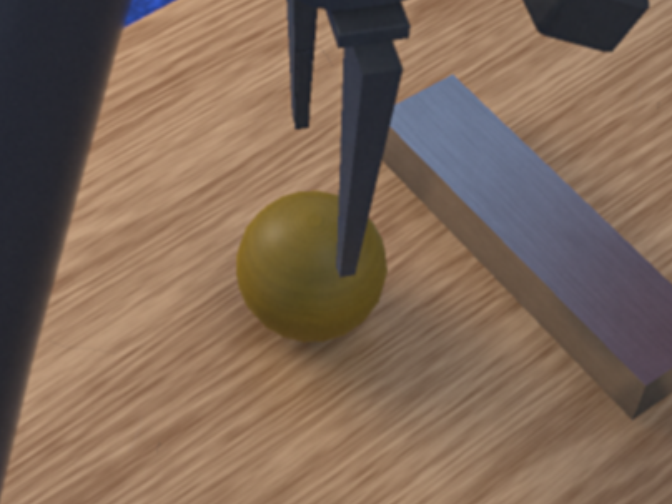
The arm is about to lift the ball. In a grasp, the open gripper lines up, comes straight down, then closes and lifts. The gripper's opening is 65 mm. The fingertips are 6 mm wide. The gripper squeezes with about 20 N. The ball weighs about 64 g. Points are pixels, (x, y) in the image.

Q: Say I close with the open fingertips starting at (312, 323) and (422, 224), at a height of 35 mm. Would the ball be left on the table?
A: Yes
